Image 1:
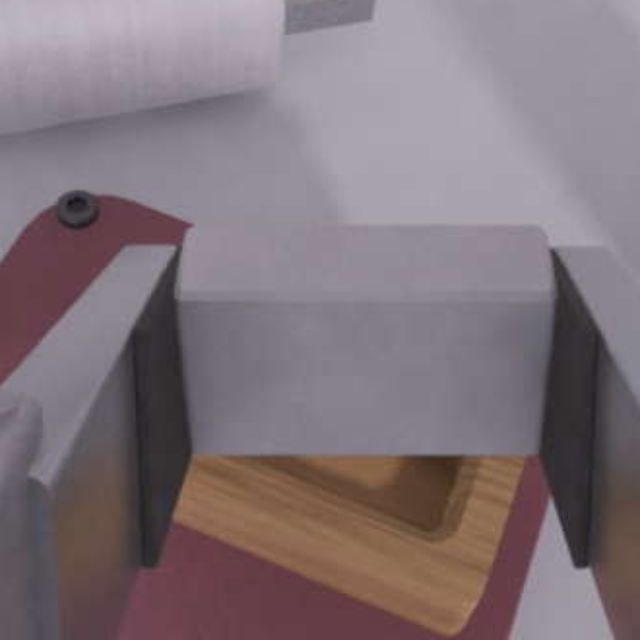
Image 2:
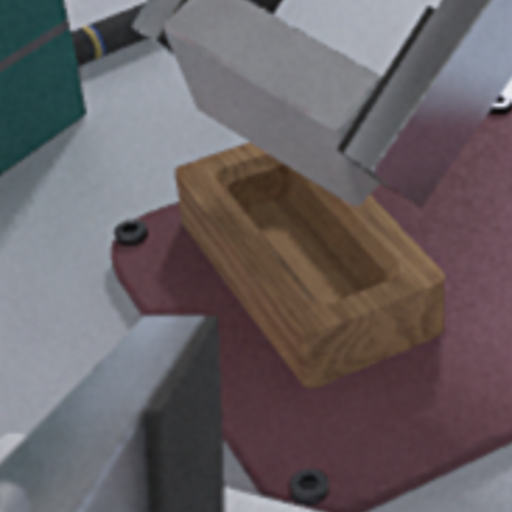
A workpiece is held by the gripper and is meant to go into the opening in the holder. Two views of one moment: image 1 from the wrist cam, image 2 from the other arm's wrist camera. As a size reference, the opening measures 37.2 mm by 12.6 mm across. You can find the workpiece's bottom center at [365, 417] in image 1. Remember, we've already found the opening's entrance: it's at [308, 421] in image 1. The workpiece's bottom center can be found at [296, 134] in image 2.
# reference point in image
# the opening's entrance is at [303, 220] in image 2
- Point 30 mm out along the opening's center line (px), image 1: [334, 284]
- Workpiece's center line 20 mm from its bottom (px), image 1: [365, 272]
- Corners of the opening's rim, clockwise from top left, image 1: [188, 322], [472, 435], [439, 529], [141, 406]
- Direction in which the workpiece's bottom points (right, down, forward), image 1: [0.00, 0.83, 0.56]
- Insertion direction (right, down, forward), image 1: [-0.12, 0.61, 0.78]
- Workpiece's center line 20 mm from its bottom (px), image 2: [272, 57]
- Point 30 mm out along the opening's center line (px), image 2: [290, 68]
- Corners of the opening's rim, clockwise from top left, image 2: [222, 175], [286, 153], [391, 269], [321, 297]
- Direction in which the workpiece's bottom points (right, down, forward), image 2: [0.09, 0.53, 0.84]
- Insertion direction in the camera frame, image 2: [-0.01, 0.77, 0.63]
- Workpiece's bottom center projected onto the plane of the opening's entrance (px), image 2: [301, 193]
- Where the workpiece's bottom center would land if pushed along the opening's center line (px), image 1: [352, 466]
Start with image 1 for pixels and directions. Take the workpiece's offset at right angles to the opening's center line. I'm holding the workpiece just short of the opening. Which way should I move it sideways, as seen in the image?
Left.
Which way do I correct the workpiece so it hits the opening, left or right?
left
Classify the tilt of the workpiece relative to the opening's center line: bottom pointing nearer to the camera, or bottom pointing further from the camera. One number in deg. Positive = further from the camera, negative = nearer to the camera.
-17
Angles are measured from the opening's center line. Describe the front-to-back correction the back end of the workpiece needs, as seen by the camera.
Leaning toward the camera
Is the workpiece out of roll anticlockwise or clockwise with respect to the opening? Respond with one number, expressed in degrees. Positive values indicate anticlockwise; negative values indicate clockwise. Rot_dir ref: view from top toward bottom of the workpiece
+20
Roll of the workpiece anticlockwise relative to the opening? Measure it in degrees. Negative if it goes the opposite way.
+20
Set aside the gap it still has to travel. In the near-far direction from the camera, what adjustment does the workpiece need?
Move it farther from the camera.
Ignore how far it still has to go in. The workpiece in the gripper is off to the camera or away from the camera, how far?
To the camera, 4.3 mm.
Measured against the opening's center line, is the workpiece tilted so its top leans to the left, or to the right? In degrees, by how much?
Left, 10 degrees
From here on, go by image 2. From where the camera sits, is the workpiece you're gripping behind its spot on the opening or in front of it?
Behind
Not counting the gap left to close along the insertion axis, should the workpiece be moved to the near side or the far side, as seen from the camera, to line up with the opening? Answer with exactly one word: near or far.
near
